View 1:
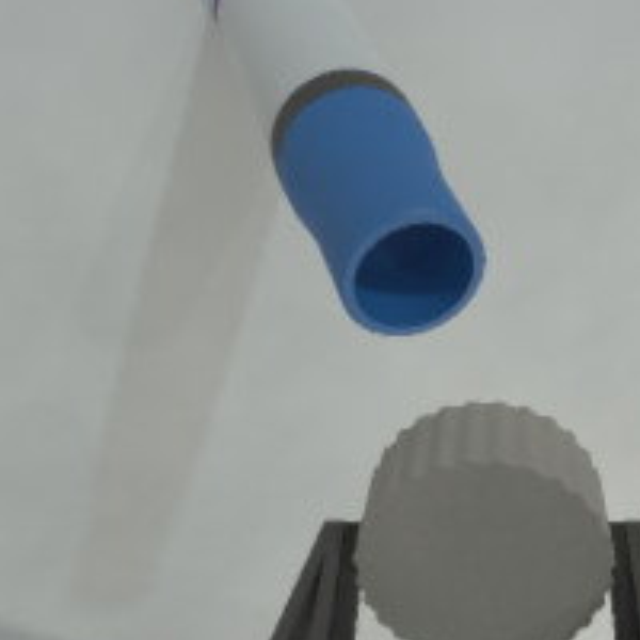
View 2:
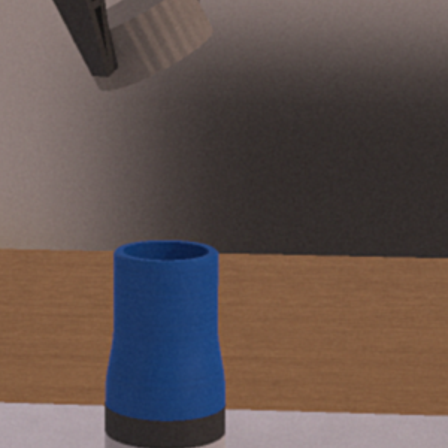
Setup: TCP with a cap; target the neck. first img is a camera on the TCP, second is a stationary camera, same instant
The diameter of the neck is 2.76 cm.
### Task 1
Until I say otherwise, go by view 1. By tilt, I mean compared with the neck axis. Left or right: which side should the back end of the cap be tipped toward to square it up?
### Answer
Right

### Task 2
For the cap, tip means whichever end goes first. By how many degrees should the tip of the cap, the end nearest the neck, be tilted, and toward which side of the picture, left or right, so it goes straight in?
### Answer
14° to the left

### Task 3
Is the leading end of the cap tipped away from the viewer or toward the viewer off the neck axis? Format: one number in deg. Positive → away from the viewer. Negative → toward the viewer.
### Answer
25

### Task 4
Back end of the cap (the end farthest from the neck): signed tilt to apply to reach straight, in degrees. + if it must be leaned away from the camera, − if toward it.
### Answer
25°

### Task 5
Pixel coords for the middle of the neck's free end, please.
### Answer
(415, 278)

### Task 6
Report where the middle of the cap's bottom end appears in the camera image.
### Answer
(486, 503)

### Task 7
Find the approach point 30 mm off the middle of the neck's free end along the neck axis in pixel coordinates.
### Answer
(472, 390)

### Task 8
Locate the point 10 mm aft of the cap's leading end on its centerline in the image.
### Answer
(484, 547)

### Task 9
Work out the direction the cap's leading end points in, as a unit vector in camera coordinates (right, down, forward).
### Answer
[0.02, -0.52, 0.86]

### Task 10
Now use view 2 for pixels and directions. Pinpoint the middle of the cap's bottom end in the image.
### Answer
(155, 59)

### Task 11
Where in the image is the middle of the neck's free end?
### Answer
(166, 250)

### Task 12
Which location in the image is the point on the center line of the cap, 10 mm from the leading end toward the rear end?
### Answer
(137, 25)

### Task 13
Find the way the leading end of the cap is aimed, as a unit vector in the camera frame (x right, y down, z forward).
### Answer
[0.46, 0.86, 0.20]

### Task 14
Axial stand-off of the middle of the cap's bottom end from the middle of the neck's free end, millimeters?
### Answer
51.0 mm

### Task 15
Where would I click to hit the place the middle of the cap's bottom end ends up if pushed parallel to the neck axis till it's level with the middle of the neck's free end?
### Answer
(154, 254)

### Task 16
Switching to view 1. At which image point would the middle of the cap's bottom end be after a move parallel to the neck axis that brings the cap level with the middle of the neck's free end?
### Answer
(384, 287)

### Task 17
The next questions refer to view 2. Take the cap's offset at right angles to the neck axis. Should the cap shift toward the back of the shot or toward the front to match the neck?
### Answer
Toward the back

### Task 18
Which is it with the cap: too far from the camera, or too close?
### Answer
Too close to the camera, 5.0 mm.
